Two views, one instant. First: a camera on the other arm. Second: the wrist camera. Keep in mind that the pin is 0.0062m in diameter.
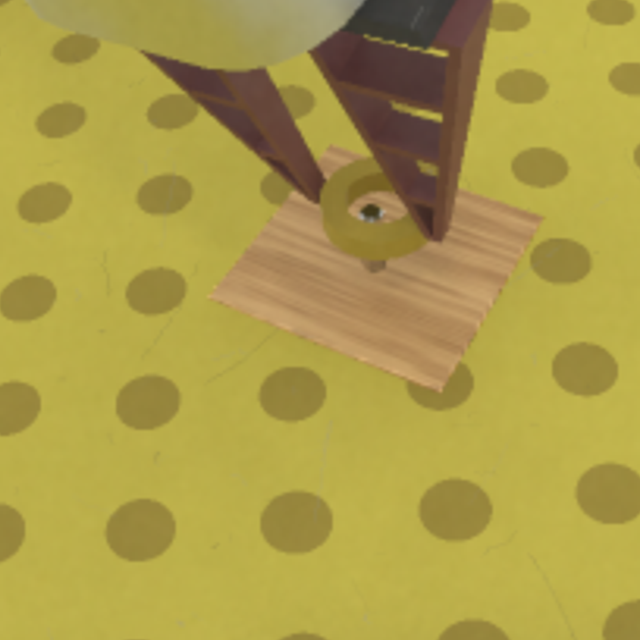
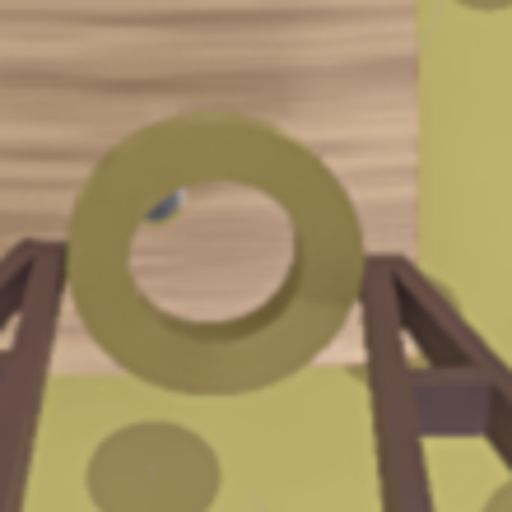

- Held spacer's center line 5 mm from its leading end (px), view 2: [215, 259]
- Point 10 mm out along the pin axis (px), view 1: [368, 182]
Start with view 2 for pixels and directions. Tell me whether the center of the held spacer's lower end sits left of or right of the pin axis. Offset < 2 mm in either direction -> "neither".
Right
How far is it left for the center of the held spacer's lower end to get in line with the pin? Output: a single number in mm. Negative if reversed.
+4
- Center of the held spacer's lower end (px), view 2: [210, 245]
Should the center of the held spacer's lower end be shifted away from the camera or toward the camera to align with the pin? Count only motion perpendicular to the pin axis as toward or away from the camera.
Toward
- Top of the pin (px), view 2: [154, 199]
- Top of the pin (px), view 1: [371, 211]
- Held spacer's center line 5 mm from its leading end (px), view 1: [380, 202]
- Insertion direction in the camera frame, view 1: [0.00, 0.74, 0.68]
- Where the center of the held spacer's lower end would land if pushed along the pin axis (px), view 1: [381, 228]
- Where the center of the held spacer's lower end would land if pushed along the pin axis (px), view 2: [206, 234]
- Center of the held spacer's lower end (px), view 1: [381, 216]
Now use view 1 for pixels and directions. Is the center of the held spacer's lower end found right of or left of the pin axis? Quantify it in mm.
Right, 2 mm
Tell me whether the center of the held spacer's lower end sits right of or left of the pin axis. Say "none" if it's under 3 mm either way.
none
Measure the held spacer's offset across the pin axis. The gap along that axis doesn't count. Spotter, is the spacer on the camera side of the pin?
Yes
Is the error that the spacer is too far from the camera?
No
